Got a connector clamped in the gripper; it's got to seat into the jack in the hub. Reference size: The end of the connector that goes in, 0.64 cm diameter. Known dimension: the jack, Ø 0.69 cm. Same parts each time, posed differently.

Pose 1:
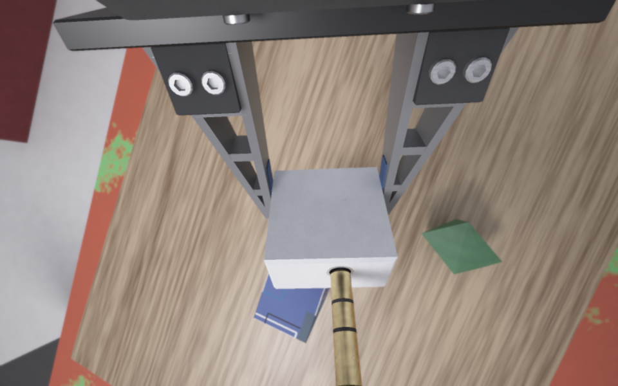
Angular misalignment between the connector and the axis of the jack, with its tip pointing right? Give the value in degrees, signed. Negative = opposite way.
0.1
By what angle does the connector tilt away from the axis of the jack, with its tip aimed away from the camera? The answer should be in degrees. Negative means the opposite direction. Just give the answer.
0.1
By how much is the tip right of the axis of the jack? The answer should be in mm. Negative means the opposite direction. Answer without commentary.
0.0
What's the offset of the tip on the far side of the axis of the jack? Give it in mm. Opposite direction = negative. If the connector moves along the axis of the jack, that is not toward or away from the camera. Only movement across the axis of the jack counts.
0.0
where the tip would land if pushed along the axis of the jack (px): [340, 272]

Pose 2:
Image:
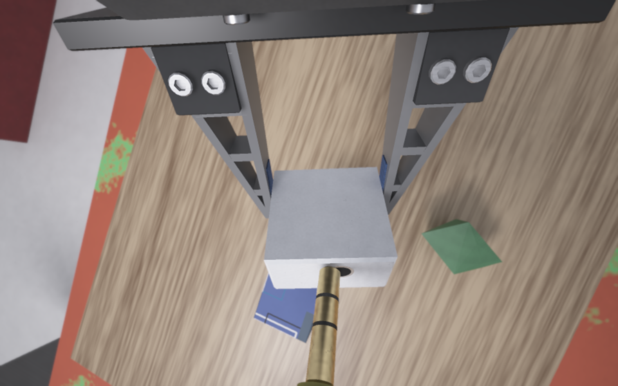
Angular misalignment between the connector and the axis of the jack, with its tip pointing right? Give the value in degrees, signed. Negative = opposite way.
7.1
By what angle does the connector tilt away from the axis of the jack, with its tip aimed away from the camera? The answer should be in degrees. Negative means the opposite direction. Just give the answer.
7.8
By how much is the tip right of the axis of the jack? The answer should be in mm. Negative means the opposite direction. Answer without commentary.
-3.0
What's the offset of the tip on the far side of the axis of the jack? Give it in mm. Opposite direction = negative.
-3.3
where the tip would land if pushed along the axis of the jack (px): [329, 267]

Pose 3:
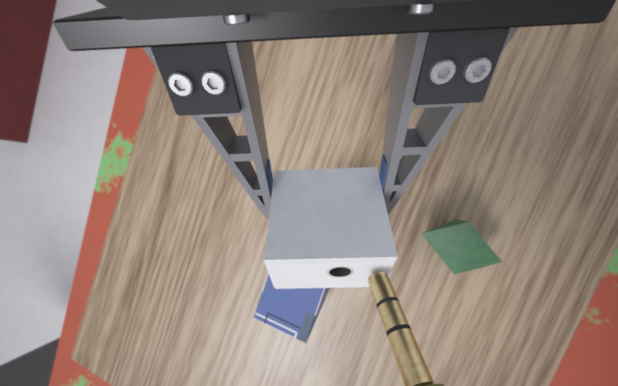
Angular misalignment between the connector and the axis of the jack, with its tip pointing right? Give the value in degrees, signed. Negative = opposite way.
-10.6
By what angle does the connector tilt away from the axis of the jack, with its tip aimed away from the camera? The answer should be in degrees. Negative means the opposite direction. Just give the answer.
7.0
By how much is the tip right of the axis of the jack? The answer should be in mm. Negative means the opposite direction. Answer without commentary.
10.8
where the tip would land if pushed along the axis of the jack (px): [375, 270]

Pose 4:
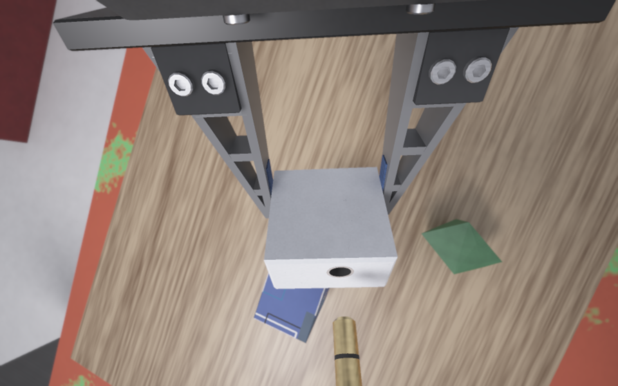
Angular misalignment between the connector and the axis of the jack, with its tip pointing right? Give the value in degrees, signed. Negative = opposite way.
0.0
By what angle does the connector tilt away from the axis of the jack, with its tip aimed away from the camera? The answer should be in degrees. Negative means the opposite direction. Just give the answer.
0.0
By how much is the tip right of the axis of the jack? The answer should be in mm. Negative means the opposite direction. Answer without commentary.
0.0
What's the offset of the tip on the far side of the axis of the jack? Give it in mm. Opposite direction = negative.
0.0
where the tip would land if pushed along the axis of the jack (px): [340, 272]

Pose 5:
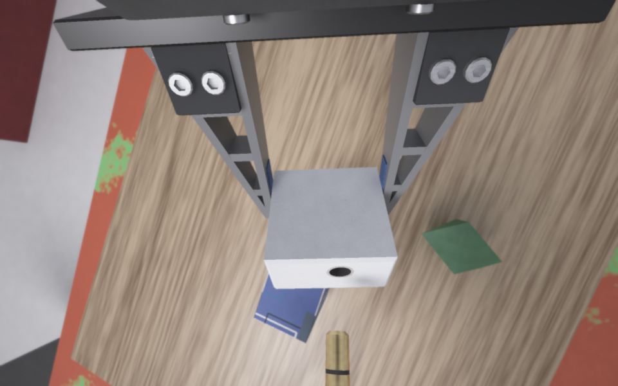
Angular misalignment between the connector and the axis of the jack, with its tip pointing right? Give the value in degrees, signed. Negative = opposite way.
3.9
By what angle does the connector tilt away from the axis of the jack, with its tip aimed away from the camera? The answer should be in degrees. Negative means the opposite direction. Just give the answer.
-12.5
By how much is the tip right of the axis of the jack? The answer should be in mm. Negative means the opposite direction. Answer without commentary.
-2.0
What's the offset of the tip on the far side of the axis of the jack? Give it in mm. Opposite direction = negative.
2.5
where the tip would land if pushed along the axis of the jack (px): [333, 275]

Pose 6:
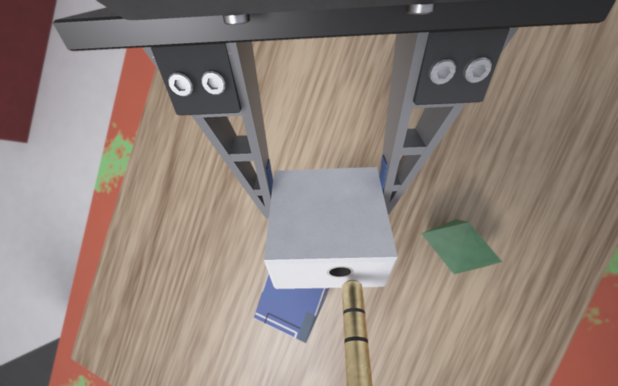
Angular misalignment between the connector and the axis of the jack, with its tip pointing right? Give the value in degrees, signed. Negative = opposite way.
1.6
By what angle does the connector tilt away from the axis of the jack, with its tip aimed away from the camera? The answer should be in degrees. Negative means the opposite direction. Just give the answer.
4.4
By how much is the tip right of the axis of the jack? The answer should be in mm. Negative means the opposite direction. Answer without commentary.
3.3
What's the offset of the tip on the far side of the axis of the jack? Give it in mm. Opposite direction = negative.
3.5
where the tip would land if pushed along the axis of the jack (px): [351, 276]

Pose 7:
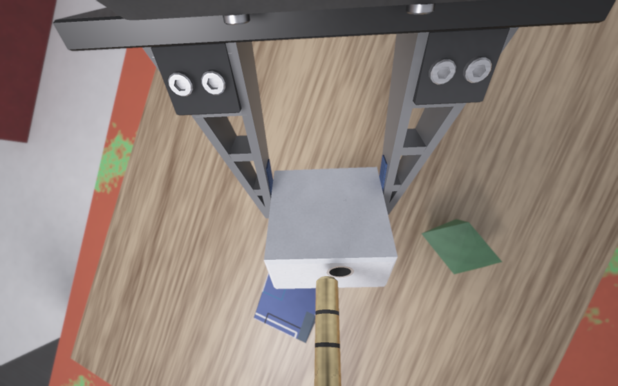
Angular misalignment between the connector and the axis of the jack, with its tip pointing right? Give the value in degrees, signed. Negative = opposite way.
2.3
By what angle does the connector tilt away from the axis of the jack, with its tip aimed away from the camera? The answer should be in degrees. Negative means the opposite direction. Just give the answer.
-5.6
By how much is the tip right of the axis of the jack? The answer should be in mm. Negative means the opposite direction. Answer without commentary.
-4.0
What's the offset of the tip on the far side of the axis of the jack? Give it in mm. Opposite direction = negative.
-5.7
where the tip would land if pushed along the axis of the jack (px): [326, 264]

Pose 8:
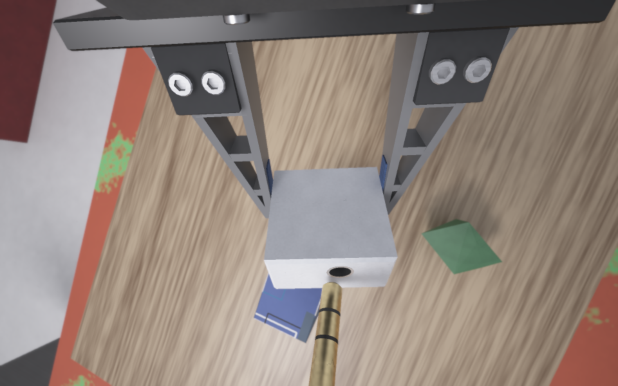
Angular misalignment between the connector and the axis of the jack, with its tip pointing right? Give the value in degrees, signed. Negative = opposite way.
8.5
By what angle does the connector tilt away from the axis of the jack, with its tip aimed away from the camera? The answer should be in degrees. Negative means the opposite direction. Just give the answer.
9.5
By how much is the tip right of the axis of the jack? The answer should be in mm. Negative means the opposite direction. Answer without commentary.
-2.6
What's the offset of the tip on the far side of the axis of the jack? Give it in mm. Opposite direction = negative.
4.4
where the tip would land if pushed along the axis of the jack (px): [332, 278]
